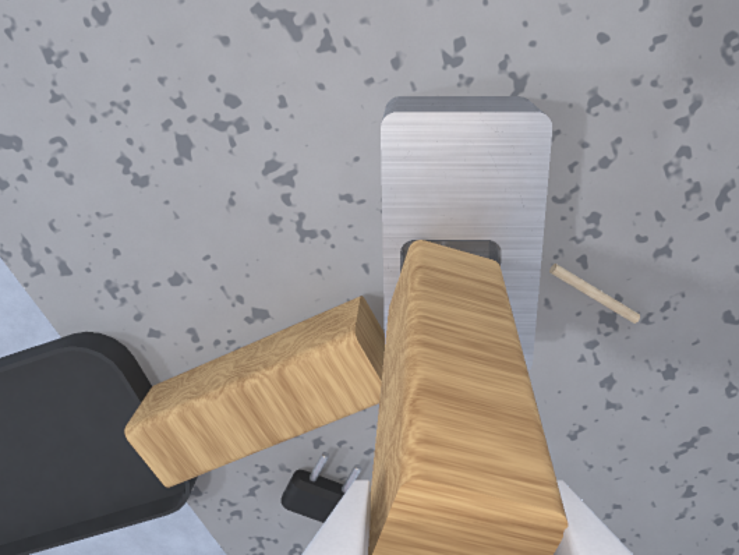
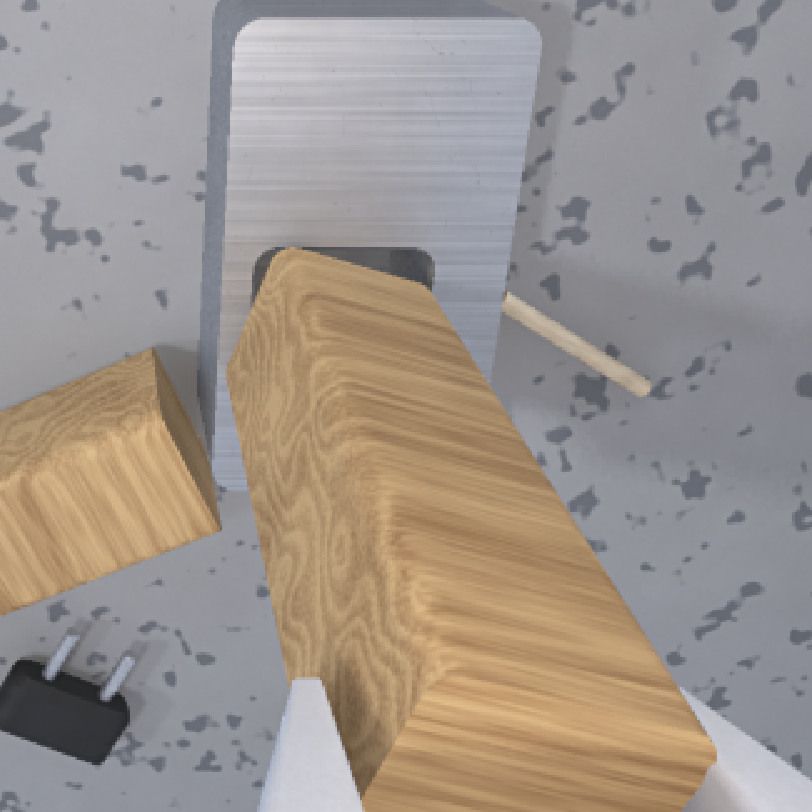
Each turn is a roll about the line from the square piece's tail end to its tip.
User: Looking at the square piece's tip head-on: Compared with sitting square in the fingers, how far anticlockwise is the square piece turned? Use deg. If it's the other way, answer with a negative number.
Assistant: 17
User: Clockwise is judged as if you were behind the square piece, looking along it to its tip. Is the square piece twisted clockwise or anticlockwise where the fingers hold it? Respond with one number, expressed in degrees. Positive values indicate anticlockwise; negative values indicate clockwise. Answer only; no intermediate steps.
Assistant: -17
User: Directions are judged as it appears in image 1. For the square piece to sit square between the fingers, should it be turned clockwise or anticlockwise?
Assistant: anticlockwise
